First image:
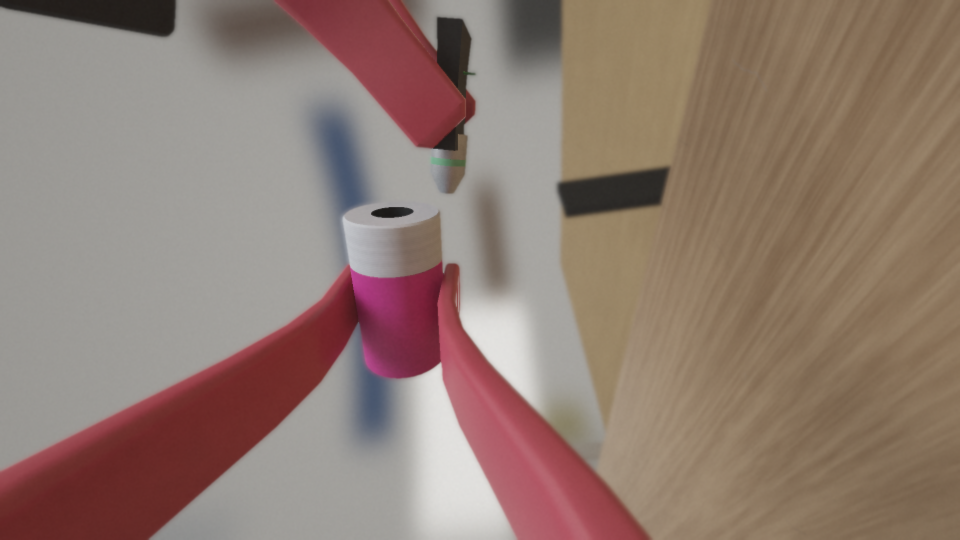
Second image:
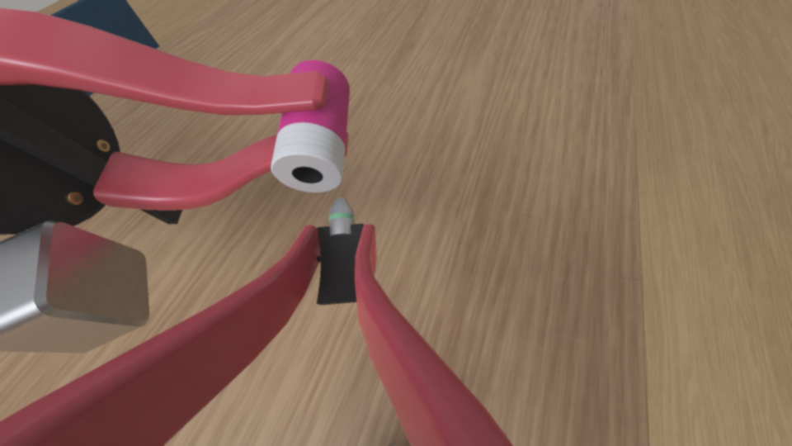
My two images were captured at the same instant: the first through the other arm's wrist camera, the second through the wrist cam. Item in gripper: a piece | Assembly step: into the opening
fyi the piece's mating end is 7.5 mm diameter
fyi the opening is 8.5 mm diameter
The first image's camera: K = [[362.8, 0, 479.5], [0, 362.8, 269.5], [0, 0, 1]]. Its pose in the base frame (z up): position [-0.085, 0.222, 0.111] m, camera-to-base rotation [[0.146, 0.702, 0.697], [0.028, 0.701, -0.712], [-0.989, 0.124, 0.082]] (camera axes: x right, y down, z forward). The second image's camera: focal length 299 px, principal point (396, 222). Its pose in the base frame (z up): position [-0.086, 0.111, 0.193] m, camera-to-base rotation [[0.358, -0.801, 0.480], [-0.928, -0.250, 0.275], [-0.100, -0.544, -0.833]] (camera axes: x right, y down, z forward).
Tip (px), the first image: (446, 192)
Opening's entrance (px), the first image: (392, 212)
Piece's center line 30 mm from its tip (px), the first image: (455, 31)
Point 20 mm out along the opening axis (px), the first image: (381, 103)
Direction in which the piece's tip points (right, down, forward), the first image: [-0.09, 0.93, 0.35]
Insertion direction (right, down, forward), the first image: [0.00, 0.91, 0.41]
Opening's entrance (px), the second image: (307, 175)
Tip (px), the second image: (341, 199)
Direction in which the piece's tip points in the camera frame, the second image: [-0.08, -0.94, 0.34]
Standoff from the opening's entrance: 2.5 mm
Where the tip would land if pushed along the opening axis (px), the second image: (341, 192)
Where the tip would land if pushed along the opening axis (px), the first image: (447, 203)
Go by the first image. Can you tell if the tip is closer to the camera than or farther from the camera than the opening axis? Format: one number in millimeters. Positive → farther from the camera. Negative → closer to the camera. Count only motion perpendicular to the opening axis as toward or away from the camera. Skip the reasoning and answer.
4.9
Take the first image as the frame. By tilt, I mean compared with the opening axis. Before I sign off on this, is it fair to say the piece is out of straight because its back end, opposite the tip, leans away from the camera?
Yes
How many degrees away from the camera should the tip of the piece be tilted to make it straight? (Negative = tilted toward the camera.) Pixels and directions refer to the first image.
3°
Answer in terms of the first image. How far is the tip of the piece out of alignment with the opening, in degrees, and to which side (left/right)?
6 degrees, left
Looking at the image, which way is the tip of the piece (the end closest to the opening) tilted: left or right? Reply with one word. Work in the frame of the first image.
left
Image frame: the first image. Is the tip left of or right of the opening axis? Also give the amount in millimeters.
Right, 11.5 mm
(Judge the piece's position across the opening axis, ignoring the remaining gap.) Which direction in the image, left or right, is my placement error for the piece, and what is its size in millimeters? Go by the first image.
Right, 11.5 mm
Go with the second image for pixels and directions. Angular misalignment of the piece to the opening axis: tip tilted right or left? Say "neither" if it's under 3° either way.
Left
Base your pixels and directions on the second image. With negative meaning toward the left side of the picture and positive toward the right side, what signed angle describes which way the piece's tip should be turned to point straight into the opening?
+5°
